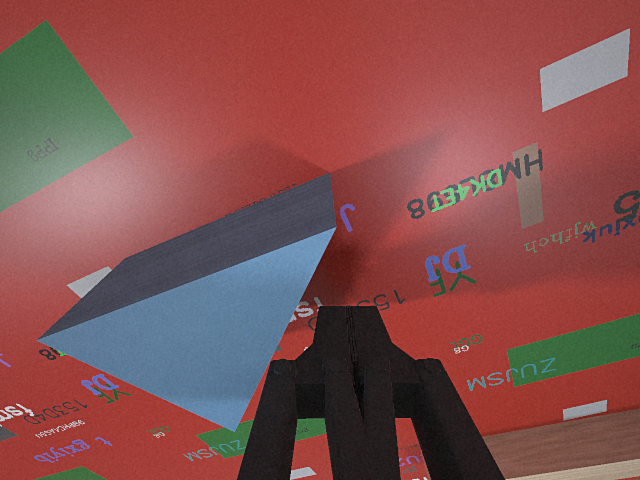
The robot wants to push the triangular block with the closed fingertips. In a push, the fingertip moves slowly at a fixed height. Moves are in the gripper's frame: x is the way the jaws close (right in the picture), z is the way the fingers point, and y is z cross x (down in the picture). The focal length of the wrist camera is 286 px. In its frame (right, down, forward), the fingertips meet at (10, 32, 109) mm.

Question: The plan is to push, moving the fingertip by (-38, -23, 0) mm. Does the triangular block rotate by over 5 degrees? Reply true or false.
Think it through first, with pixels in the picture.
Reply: The push goes from (347, 322) to (237, 274).
In the picture, it goes mostly left.
The center of mass is at (218, 300). Projected to the push's height, it's at (222, 291).
The push's line passes above the center of mass.
Pushing left, above the center of mass, turns it counterclockwise.
Answer: true
